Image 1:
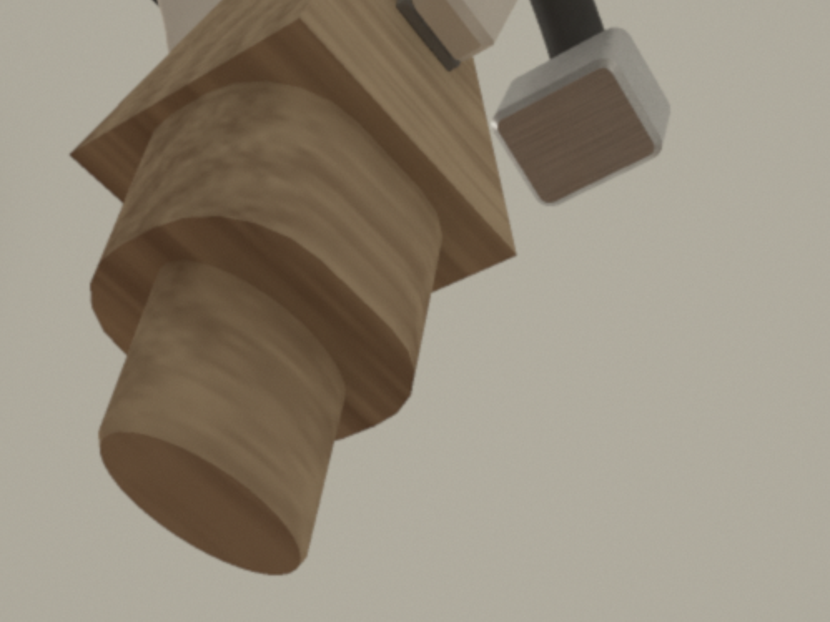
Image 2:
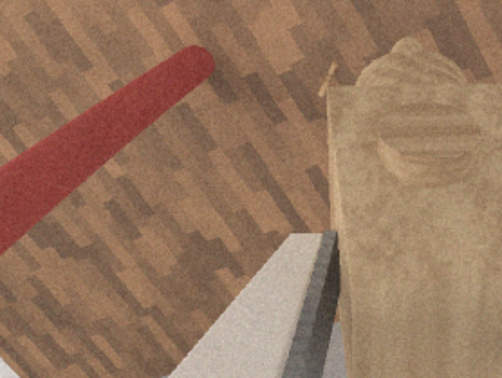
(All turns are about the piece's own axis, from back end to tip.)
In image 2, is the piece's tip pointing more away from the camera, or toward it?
Away
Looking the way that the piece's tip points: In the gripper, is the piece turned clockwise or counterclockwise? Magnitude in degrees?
2° clockwise
